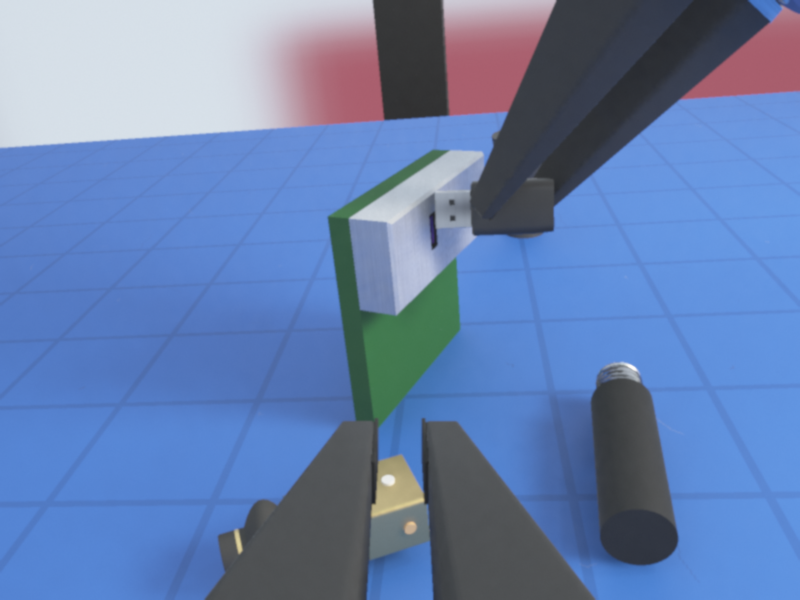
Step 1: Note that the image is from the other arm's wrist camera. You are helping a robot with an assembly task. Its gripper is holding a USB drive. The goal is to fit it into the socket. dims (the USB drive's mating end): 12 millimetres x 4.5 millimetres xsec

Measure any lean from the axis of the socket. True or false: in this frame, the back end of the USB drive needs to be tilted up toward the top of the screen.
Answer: False

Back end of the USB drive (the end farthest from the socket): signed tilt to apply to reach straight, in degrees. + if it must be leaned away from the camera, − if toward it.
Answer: -18°

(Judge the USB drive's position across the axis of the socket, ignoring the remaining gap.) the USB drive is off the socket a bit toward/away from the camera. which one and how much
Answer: toward, 3 mm

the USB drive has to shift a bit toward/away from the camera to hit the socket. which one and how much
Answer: away, 3 mm

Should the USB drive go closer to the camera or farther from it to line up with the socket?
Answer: Farther

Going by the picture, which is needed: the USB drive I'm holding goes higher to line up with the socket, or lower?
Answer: lower

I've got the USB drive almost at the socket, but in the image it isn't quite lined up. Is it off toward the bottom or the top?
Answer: top

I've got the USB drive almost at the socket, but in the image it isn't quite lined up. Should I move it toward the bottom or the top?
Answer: bottom
